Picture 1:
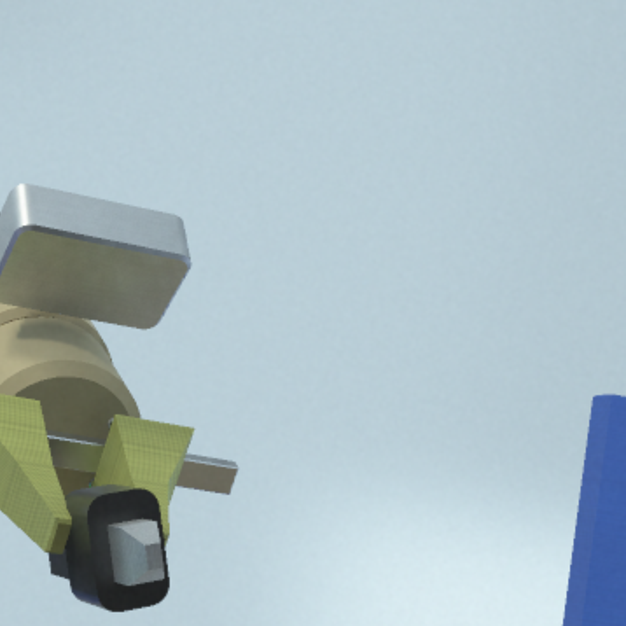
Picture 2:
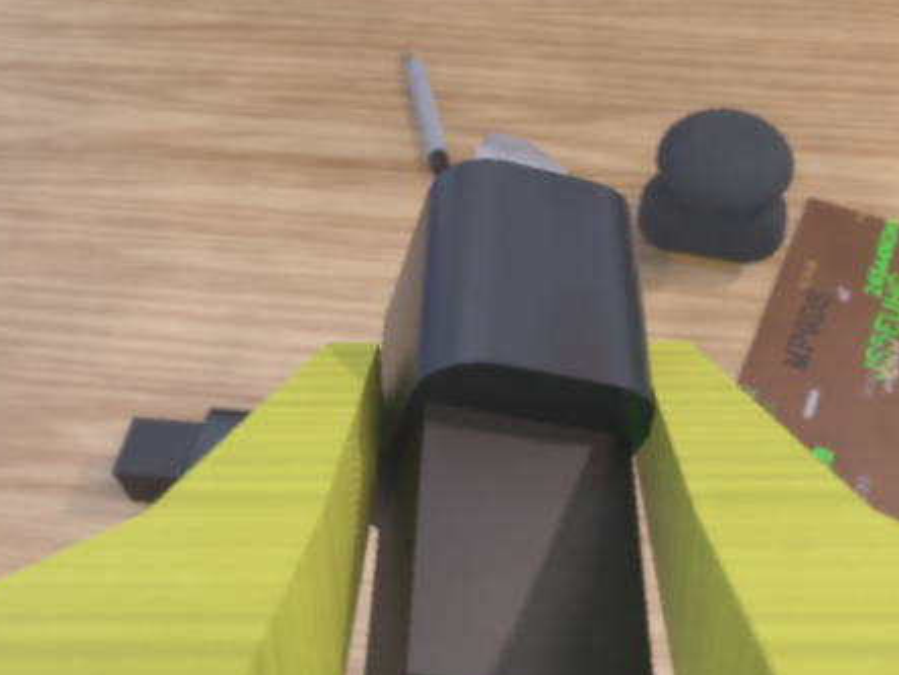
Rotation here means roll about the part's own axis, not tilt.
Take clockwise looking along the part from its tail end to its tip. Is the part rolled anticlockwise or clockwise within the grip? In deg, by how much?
18 degrees clockwise
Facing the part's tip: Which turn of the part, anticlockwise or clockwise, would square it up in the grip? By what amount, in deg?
18 degrees clockwise
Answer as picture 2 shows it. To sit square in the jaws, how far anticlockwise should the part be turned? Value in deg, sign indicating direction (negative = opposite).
18
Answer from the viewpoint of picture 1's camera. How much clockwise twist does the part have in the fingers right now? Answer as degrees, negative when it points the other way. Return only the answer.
-18
